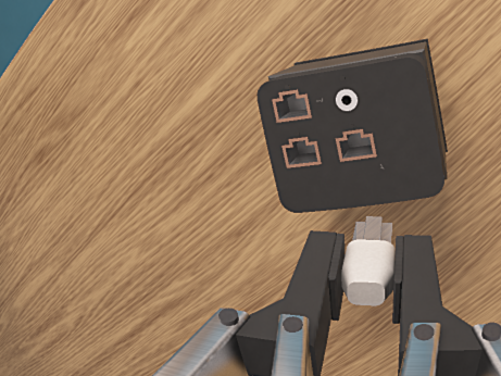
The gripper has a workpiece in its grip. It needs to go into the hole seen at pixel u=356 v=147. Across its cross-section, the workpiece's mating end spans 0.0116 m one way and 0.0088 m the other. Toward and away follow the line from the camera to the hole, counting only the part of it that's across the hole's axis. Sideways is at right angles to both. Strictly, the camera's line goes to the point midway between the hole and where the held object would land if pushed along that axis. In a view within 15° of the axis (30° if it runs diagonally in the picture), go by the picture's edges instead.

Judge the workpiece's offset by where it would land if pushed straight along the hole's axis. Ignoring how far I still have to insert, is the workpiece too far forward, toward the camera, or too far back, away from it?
It's too far back.
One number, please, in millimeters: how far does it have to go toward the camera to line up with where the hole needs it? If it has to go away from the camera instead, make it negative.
+13.3 mm
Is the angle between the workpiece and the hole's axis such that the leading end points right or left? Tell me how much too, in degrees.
left, 5°
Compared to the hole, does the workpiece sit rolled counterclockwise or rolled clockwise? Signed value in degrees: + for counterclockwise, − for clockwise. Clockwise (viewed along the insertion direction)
-12
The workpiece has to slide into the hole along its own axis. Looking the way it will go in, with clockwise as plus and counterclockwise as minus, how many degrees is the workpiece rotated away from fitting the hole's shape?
+12°
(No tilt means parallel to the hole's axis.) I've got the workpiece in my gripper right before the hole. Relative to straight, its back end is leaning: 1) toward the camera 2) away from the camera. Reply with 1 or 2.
2
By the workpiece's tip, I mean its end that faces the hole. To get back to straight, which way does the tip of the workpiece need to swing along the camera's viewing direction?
Away from the camera
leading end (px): (374, 230)
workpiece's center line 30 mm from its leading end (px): (367, 285)
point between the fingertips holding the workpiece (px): (370, 256)
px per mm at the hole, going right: 2.6
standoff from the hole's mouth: 34.1 mm
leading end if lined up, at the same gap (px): (339, 176)
